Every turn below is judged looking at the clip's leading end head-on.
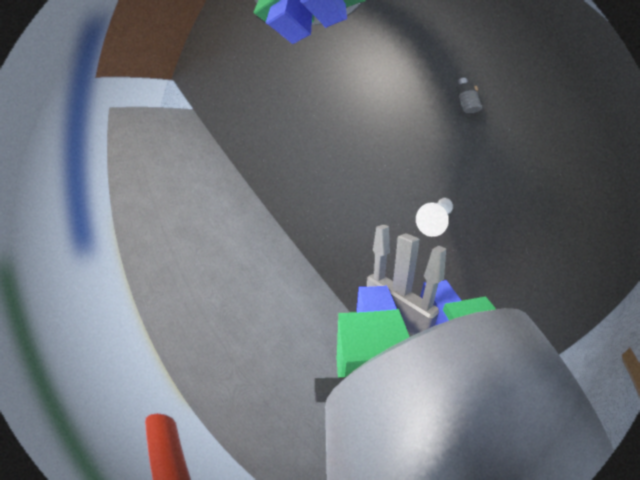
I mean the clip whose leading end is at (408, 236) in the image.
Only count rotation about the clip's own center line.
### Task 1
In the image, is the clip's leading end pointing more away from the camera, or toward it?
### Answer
Toward

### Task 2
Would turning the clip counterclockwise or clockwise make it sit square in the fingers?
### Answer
Clockwise
